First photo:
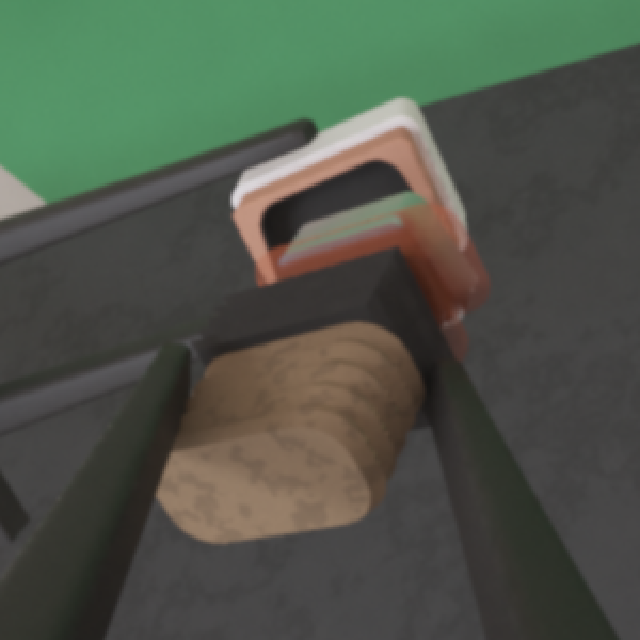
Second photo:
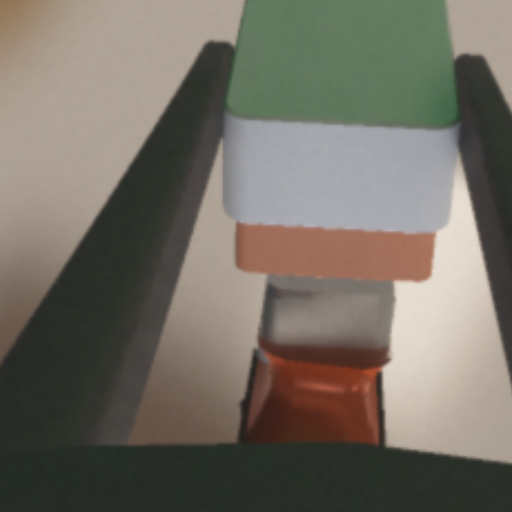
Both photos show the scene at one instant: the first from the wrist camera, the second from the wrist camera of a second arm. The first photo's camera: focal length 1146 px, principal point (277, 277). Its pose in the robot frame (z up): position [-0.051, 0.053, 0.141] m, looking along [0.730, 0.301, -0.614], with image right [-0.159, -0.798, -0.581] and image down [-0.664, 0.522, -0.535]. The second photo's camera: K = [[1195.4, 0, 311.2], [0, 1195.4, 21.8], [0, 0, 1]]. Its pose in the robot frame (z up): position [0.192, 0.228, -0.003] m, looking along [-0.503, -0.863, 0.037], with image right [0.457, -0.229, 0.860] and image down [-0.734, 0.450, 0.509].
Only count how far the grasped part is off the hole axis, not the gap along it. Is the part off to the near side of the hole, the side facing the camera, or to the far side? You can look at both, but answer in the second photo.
far
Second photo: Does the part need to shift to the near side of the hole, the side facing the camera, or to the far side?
near
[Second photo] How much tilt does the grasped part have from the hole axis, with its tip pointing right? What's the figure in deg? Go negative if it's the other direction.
+4
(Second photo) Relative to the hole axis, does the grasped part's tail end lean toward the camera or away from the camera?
Toward
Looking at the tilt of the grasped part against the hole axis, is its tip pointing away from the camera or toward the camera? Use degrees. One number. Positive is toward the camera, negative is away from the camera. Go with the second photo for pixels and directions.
-18
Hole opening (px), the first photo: (346, 237)
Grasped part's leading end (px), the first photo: (382, 254)
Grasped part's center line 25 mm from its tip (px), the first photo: (333, 344)
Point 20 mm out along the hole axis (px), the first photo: (339, 280)
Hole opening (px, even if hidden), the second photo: (336, 199)
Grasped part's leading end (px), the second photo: (332, 260)
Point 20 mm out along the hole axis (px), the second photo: (330, 313)
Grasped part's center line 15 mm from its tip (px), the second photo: (320, 354)
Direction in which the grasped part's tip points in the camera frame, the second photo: [0.12, -0.98, -0.18]
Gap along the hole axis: 16.1 mm
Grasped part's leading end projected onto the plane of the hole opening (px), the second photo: (337, 169)
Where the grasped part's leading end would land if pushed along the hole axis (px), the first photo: (384, 221)
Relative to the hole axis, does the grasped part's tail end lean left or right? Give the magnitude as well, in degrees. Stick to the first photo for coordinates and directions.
13° left
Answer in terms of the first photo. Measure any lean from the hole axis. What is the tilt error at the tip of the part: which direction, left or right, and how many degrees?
Right, 13°
